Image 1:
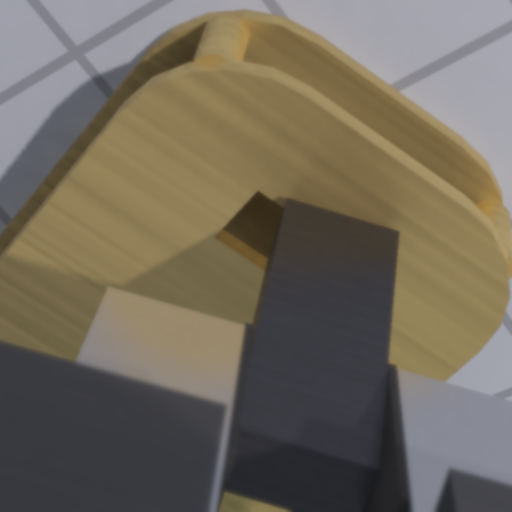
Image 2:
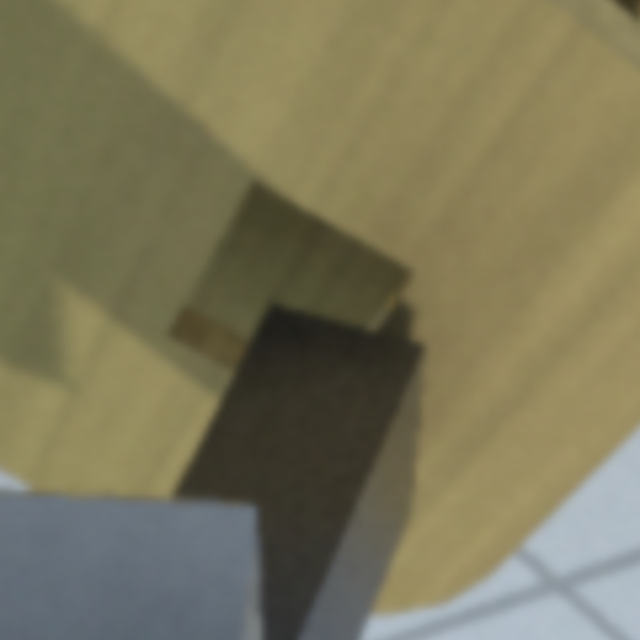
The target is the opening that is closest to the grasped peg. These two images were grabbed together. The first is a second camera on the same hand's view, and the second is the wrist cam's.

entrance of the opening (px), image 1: (284, 246)
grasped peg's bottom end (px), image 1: (333, 241)
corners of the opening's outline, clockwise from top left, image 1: (257, 190), (354, 255), (309, 300), (213, 237)
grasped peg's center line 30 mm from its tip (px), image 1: (300, 447)
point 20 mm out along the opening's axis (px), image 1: (261, 373)
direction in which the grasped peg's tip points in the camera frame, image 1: [0.14, -0.47, 0.87]
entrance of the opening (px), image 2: (285, 305)
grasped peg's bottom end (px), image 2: (344, 411)
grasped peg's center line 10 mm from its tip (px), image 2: (273, 569)
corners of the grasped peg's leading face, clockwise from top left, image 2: (269, 301), (426, 344), (412, 512), (271, 472)
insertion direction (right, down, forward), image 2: [0.31, -0.76, 0.57]
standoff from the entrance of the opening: 1.4 mm
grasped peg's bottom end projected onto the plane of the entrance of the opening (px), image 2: (354, 390)
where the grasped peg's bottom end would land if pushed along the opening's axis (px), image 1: (334, 233)

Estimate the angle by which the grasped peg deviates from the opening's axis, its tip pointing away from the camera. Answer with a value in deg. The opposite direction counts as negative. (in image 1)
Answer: 1

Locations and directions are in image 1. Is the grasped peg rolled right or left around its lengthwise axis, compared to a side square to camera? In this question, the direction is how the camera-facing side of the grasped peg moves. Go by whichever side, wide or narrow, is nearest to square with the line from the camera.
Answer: right

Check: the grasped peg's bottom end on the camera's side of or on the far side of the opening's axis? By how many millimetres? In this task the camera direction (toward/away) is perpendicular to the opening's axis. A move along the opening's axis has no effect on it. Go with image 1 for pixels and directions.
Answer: camera's side, 2.8 mm

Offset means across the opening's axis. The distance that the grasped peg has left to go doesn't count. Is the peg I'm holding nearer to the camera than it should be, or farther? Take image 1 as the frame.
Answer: It's nearer than it should be.

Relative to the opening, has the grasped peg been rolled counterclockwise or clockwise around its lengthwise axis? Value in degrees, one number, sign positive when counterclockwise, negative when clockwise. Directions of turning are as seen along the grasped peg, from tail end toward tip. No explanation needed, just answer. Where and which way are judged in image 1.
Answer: 22

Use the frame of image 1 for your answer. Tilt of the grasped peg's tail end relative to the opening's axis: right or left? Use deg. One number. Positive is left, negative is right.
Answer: 1
